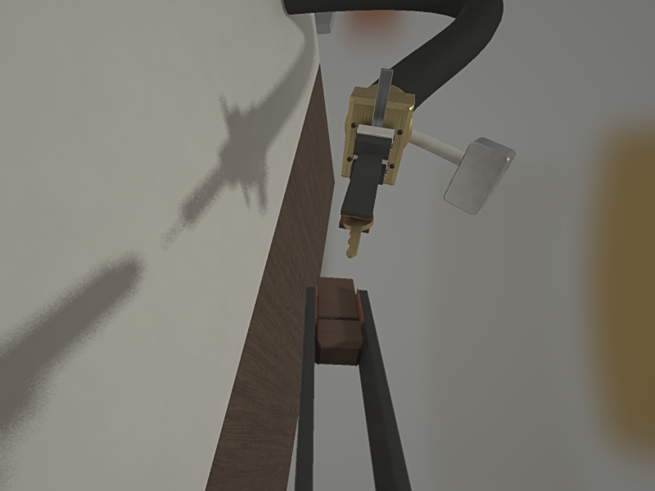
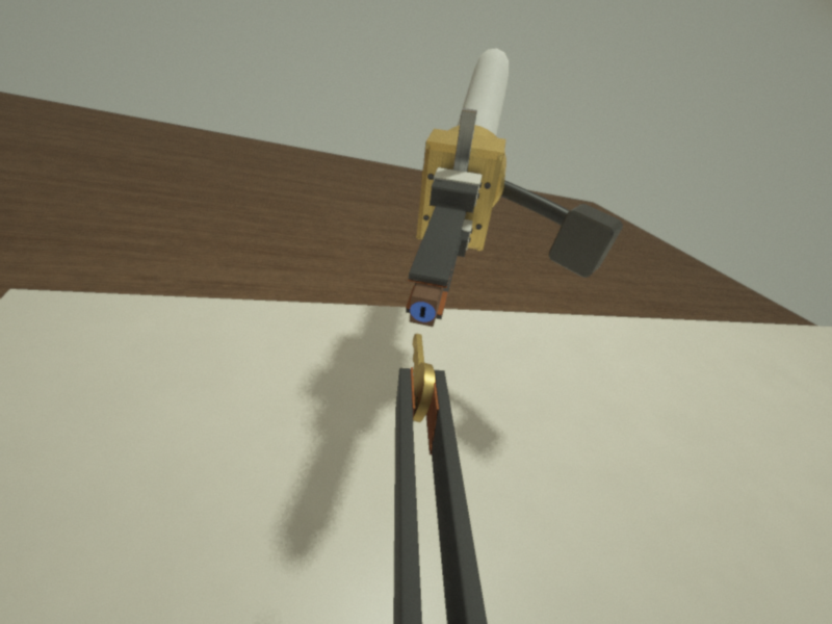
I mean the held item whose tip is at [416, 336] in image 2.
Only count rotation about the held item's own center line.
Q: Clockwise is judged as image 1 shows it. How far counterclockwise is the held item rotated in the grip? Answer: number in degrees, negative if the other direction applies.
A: 12

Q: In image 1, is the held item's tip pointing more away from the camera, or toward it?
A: Toward
